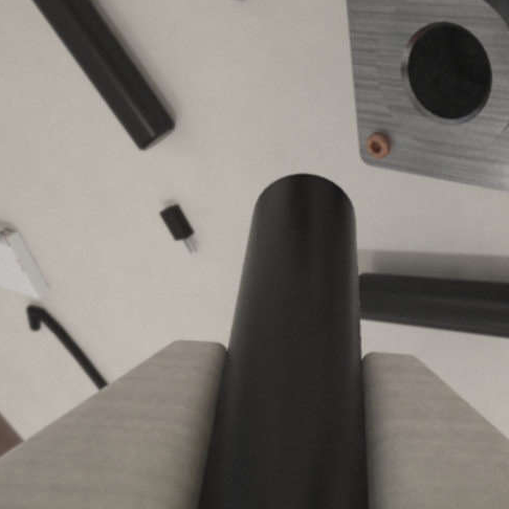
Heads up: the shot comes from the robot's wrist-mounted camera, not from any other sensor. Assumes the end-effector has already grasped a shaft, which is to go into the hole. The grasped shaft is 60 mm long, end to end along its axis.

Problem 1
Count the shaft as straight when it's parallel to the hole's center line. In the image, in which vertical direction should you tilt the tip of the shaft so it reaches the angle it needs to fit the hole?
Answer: Down
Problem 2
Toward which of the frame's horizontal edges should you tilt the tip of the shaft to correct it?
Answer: Toward the bottom edge
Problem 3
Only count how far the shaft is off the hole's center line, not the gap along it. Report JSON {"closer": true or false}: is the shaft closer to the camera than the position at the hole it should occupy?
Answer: {"closer": false}
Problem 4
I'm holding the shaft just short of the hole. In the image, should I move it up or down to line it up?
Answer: up
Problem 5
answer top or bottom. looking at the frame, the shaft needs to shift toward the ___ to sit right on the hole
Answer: top
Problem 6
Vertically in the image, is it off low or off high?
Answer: Low
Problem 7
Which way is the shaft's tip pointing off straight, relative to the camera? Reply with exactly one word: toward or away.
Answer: away
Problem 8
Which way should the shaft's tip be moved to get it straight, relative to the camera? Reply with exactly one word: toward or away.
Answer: toward
